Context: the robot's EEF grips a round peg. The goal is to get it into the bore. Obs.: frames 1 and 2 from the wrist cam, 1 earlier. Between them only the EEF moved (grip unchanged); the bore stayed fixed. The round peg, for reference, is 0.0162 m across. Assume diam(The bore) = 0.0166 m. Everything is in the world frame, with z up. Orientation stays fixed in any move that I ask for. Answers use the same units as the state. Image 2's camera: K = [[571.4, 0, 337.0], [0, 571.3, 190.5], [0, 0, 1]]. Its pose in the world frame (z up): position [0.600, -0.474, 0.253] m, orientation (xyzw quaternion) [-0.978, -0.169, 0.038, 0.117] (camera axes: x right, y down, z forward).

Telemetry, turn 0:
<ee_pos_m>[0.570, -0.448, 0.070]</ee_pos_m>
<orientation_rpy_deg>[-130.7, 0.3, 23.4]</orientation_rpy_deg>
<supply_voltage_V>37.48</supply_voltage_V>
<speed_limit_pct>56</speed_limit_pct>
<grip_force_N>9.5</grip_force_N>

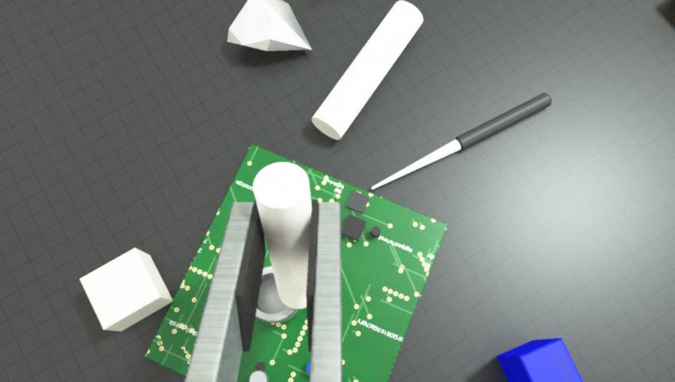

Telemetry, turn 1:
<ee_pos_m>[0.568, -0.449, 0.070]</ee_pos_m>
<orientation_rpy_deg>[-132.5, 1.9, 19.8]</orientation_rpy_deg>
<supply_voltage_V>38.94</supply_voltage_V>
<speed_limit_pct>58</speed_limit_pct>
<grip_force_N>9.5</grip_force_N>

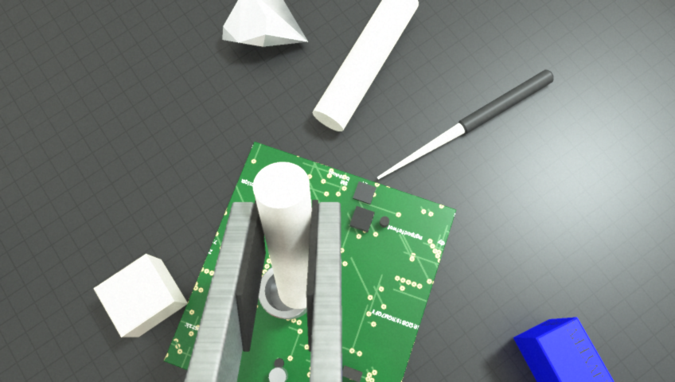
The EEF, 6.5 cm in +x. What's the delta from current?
[0.065, 0.000, 0.000]
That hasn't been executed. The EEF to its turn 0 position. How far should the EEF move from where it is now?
[0.002, 0.001, 0.000]
